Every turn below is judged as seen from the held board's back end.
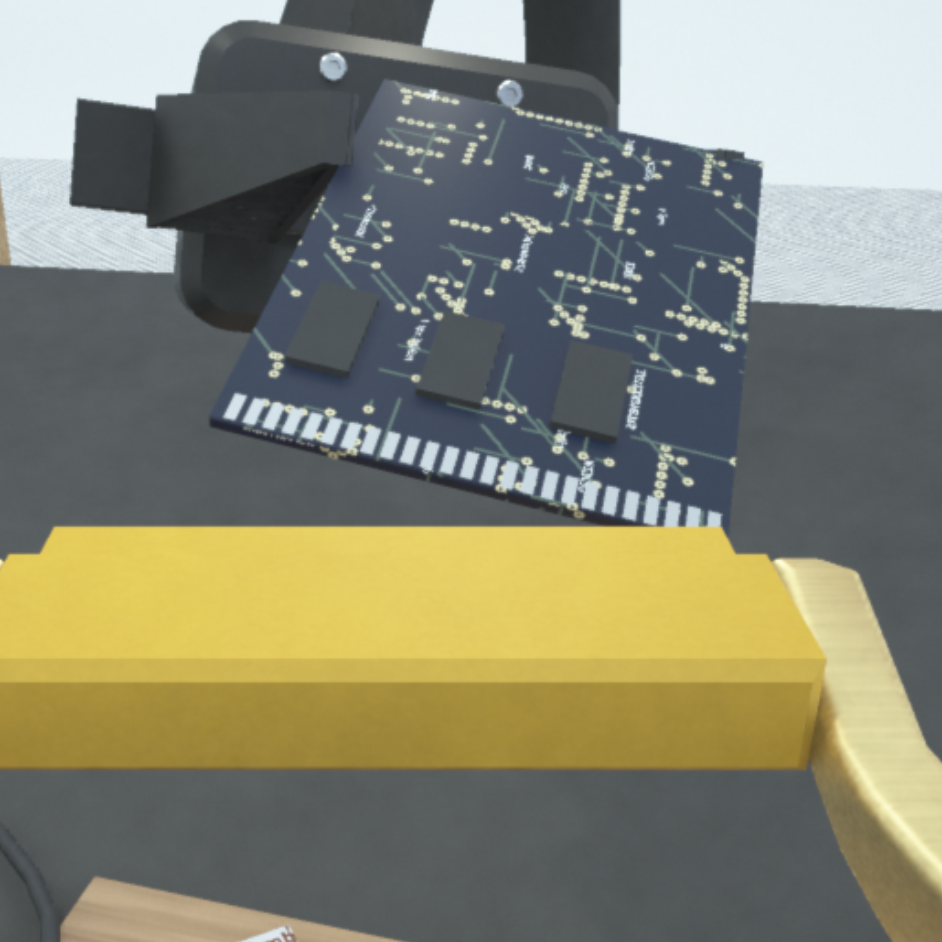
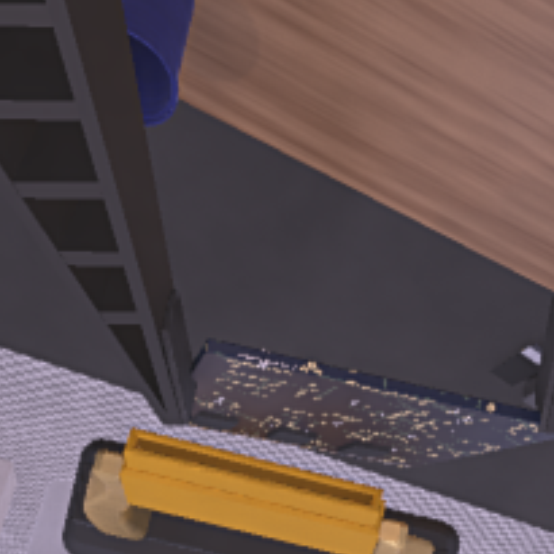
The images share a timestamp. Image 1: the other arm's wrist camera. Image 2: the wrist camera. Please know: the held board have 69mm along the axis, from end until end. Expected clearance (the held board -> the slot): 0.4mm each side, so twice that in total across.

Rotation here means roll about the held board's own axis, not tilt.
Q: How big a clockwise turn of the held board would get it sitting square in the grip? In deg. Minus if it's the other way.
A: -7
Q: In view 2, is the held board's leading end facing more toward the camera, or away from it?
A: away
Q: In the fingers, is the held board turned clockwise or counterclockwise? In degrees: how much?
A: 7° clockwise
